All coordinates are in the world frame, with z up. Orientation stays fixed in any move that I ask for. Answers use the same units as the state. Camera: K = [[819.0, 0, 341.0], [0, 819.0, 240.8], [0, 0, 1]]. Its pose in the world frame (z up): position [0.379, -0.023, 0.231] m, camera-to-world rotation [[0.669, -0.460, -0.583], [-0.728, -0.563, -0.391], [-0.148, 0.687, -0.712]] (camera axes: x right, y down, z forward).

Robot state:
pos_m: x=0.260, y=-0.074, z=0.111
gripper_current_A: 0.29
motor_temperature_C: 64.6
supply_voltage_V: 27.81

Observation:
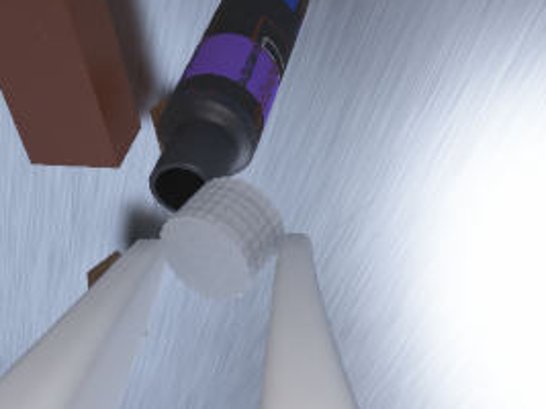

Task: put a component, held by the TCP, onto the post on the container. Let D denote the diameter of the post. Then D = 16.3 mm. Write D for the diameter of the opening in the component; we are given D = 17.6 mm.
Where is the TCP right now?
x=0.260, y=-0.074, z=0.111
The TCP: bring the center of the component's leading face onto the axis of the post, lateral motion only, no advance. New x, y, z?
x=0.249, y=-0.063, z=0.111
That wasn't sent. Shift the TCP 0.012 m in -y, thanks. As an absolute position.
x=0.260, y=-0.086, z=0.111
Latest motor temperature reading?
64.6 C
